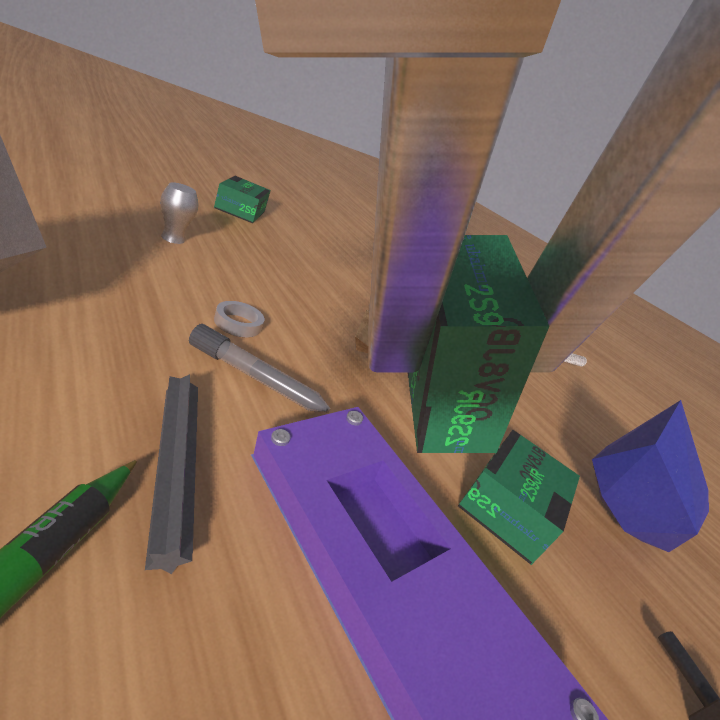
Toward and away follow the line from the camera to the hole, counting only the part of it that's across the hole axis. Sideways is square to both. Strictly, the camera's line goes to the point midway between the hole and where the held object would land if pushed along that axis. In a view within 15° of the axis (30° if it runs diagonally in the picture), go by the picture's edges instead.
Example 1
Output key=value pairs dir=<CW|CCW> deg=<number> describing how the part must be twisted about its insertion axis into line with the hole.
dir=CCW deg=32

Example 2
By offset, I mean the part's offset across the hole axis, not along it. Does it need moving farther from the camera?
No.

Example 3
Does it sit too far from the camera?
Yes.

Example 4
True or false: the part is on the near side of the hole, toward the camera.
False

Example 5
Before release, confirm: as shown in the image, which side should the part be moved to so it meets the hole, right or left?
Left

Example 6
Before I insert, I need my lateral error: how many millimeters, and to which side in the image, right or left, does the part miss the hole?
0.8 mm, right

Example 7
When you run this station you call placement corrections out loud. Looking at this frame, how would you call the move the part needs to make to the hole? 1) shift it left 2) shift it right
1

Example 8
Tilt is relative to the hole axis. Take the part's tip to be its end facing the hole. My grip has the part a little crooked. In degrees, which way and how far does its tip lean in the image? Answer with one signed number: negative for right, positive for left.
-9°

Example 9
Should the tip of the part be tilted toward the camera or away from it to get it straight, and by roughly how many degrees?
Toward the camera, 16°
